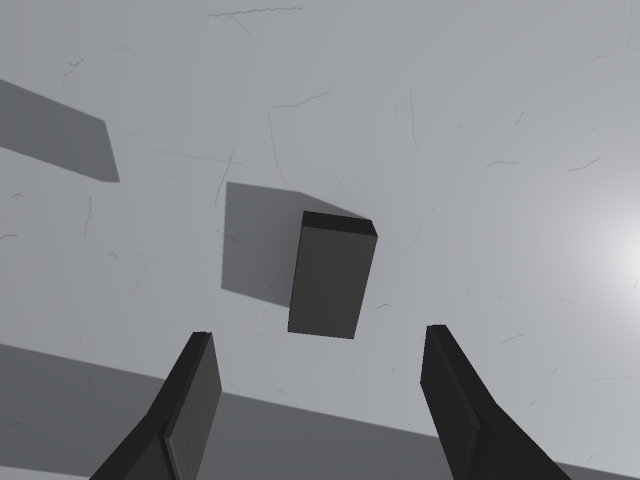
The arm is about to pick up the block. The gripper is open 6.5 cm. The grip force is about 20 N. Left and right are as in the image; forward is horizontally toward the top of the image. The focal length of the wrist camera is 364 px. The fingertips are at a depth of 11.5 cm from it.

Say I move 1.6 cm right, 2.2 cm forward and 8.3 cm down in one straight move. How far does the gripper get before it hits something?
About 7.4 cm

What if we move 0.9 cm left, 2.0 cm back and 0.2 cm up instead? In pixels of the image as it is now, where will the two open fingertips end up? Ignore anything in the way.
[197, 413] and [391, 406]
